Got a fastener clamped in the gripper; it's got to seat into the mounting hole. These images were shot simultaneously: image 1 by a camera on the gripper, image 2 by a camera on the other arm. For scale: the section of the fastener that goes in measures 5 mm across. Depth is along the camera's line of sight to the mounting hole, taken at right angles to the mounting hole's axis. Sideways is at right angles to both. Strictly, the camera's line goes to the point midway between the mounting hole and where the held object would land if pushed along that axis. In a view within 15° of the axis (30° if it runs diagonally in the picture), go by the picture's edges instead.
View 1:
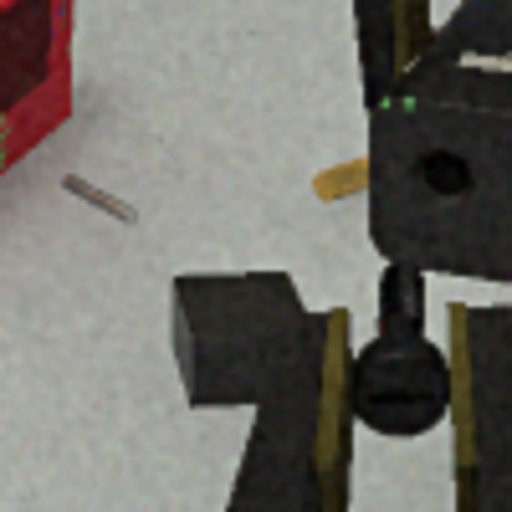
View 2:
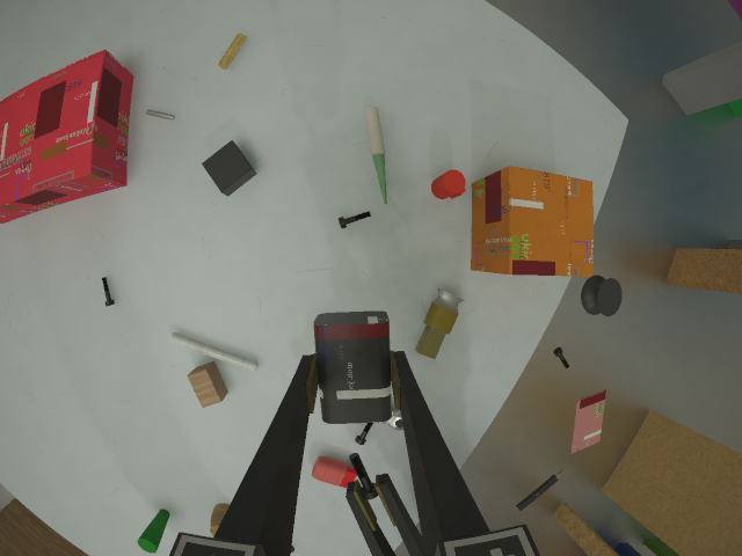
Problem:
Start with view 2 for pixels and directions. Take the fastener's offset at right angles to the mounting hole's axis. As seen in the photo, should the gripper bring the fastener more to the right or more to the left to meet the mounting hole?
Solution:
It should bring it more to the left.
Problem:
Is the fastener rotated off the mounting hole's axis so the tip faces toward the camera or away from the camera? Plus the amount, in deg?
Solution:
away, 6.4 deg
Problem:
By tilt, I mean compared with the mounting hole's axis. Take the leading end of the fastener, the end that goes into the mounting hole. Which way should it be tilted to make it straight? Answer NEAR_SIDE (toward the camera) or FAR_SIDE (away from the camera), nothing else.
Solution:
NEAR_SIDE
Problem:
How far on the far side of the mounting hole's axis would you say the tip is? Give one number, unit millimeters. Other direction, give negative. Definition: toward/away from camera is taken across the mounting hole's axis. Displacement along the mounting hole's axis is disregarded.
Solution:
0.2
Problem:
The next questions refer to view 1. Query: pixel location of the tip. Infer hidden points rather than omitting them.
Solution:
(402, 279)
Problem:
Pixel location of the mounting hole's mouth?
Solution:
(443, 178)
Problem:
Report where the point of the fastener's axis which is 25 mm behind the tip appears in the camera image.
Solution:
(400, 394)
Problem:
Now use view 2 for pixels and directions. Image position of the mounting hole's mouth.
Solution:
(344, 413)
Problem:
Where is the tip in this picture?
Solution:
(353, 455)
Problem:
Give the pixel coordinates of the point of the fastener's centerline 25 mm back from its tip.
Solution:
(371, 493)
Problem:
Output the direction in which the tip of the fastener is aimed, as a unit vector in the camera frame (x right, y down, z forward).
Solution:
[-0.33, -0.94, -0.05]
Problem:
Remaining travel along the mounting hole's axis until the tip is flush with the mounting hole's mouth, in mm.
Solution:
24.0 mm
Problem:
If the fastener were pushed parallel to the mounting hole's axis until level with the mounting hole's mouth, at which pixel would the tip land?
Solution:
(350, 412)
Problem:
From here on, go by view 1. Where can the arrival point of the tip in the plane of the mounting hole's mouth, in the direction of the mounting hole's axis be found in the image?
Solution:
(462, 183)
